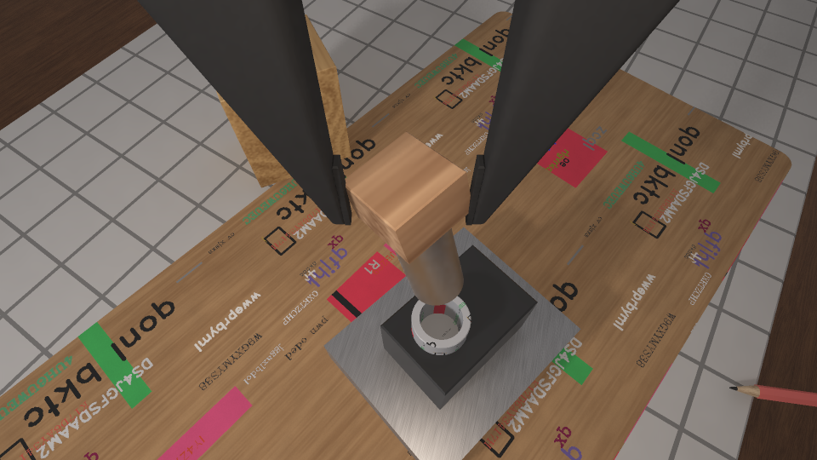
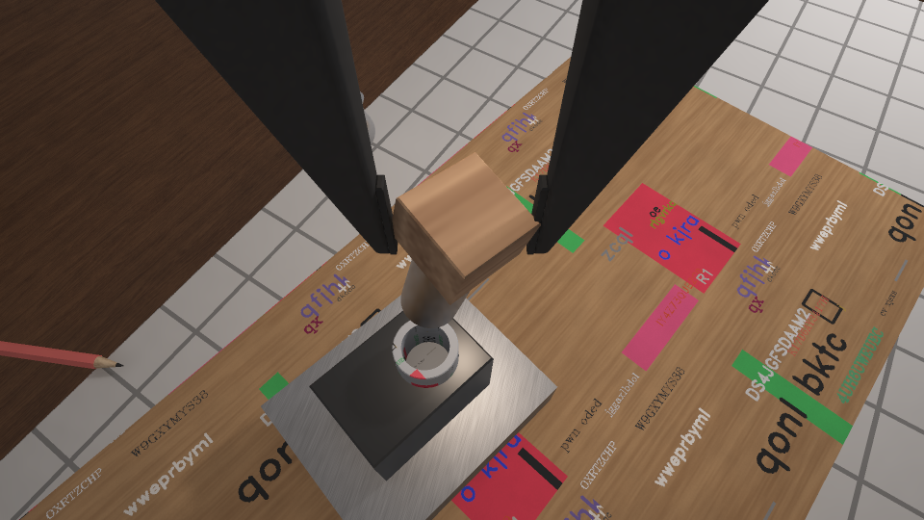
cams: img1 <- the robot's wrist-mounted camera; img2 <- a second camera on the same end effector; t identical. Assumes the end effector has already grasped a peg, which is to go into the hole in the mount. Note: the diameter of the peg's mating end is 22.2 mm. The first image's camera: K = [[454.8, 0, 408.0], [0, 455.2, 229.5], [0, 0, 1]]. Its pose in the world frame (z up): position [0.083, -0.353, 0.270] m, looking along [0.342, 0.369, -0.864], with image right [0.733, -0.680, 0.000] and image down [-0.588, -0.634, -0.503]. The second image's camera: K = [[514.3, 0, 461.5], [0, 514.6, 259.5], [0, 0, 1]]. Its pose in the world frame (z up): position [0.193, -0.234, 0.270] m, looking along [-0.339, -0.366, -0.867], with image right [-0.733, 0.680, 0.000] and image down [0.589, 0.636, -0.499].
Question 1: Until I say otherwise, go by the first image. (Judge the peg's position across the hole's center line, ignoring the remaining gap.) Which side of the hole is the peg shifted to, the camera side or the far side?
The camera side, 1.5 mm.
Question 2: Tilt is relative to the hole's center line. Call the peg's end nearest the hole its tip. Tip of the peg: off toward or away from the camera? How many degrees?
Toward, 2.3°
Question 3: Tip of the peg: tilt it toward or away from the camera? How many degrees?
Away, 2.3°
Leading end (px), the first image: [437, 281]
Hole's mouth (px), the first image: [441, 318]
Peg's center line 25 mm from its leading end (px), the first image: [426, 250]
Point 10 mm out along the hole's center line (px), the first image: [442, 311]
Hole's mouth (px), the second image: [425, 346]
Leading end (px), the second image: [429, 300]
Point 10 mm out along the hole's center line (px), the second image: [424, 338]
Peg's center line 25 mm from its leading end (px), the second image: [441, 274]
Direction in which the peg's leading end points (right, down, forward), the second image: [-0.21, 0.42, 0.88]
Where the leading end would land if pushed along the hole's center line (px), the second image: [435, 345]
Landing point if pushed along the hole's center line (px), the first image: [432, 319]
